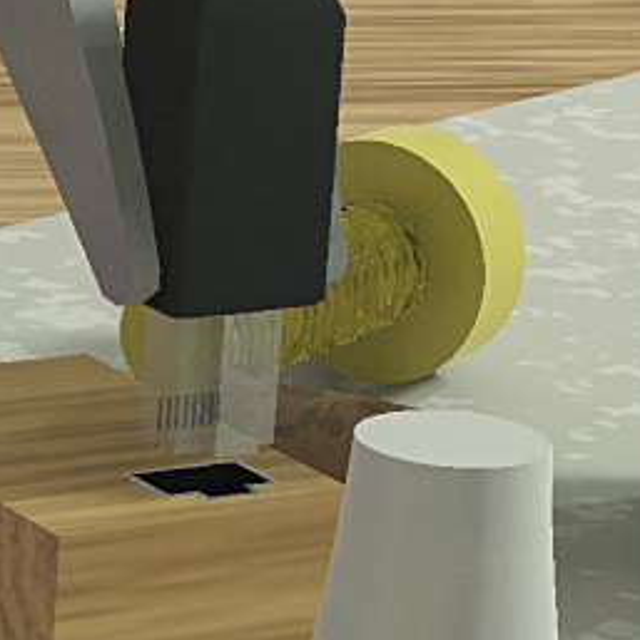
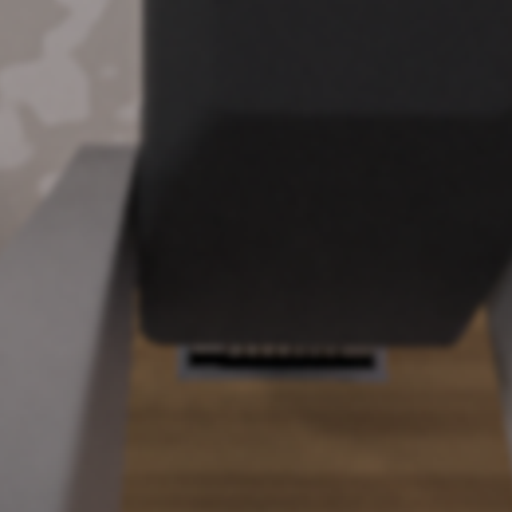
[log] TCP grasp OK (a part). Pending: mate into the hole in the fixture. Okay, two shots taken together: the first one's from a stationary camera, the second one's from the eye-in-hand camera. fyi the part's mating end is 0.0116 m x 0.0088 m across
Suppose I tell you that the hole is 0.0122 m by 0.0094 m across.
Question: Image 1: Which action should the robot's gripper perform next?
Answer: It's lined up and straight, so push it straight in.
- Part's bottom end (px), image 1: [206, 442]
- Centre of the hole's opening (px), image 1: [202, 478]
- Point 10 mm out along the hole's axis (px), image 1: [208, 382]
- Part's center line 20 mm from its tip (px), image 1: [219, 247]
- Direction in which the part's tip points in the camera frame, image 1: [-0.07, 0.97, 0.25]
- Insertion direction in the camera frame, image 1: [-0.06, 0.97, 0.25]
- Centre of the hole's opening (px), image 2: [281, 315]
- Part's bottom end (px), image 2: [282, 301]
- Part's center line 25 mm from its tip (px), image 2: [314, 188]
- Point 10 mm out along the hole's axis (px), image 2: [292, 277]
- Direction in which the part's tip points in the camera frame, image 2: [-0.05, 0.34, 0.94]
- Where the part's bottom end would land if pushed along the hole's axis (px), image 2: [278, 315]
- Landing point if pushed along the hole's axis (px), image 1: [203, 478]
